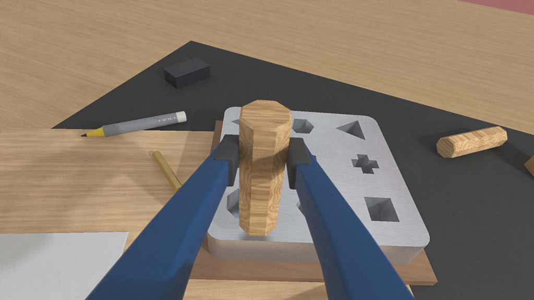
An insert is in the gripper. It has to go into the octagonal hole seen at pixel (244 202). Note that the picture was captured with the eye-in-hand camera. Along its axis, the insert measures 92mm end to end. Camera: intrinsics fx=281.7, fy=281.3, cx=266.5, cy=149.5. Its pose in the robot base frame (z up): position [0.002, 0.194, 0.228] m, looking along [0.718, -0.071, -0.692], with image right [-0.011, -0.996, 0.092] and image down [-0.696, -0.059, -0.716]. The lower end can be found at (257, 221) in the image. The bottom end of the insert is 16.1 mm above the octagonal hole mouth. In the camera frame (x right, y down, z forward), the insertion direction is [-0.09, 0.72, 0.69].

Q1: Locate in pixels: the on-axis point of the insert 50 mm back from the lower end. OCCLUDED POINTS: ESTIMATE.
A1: (261, 172)

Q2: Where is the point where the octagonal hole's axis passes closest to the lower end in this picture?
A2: (245, 190)

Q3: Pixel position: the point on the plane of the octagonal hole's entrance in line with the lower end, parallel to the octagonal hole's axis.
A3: (256, 232)

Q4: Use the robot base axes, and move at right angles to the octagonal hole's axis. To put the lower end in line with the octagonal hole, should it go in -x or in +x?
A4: +x

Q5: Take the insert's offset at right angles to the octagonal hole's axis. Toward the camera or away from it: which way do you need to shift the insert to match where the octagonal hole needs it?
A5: Away

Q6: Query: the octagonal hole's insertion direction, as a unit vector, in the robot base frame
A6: [0.00, 0.00, -1.00]

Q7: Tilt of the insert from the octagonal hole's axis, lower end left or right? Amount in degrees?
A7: right, 2°

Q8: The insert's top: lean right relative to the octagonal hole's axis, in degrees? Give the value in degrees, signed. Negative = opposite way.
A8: -2

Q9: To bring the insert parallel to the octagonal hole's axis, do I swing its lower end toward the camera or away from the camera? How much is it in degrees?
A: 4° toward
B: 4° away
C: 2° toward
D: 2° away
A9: D

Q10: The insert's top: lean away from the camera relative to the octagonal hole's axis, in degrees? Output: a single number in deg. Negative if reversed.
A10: 2
